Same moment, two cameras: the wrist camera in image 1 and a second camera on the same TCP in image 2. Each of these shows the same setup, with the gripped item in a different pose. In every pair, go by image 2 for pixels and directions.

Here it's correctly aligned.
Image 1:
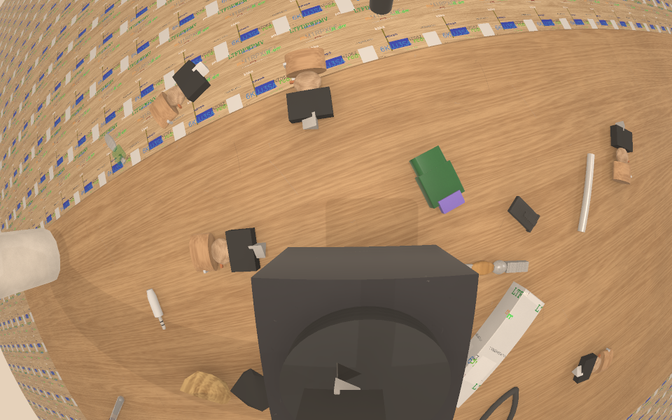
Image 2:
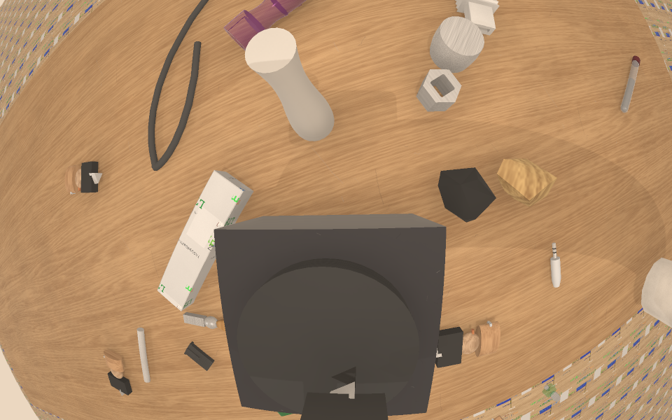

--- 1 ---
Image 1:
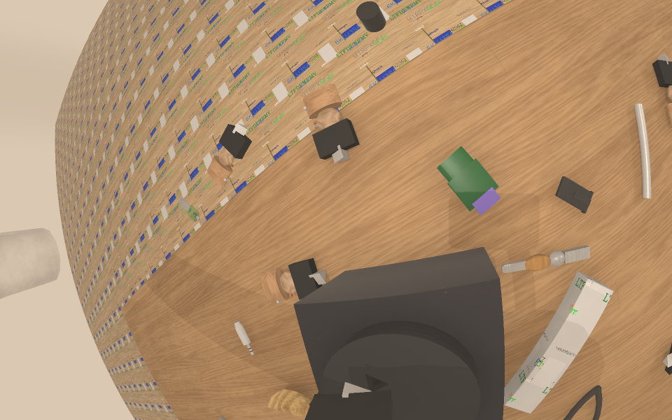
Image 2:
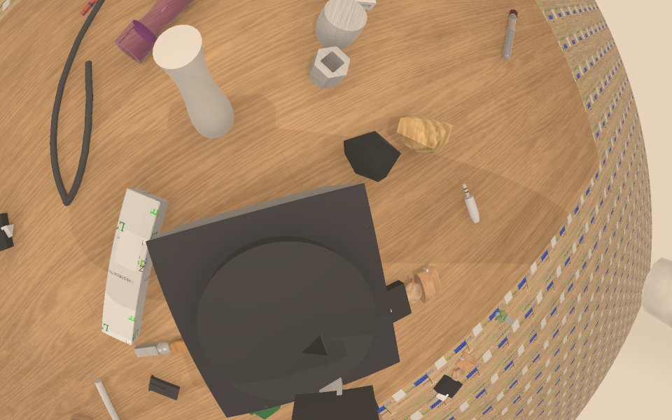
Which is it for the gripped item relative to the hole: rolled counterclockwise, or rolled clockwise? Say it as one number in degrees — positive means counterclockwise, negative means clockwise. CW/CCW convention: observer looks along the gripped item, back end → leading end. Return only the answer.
-4
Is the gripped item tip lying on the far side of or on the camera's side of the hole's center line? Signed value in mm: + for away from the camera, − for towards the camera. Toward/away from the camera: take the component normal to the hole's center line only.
+10
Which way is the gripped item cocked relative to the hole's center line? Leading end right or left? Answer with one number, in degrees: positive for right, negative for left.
+15
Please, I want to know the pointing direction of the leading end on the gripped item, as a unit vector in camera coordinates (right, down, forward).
[-0.02, -0.11, 0.99]

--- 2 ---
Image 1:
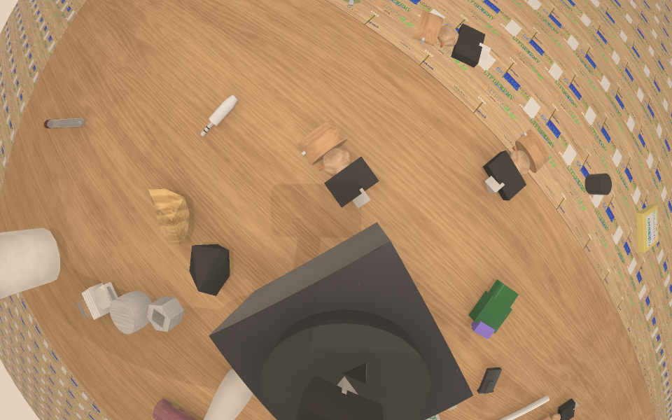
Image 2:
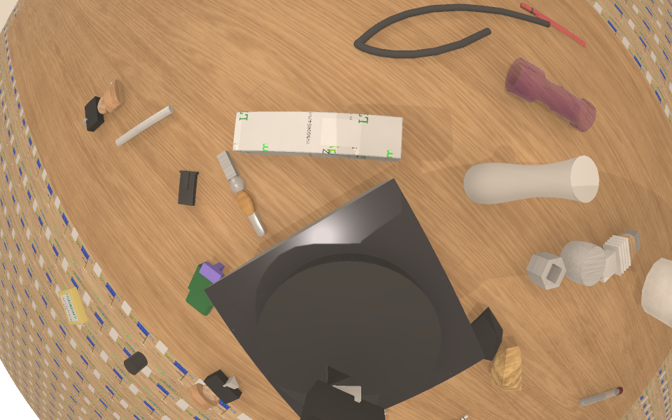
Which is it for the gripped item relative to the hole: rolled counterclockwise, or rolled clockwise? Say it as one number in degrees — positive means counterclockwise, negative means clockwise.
+29
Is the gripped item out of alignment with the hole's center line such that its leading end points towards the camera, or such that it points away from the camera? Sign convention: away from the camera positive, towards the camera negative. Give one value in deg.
0
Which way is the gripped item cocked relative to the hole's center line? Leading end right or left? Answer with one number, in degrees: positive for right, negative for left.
0
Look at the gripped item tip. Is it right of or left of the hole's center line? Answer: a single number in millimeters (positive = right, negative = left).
+6
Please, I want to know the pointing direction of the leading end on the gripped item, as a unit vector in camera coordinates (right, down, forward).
[0.07, -0.06, 1.00]
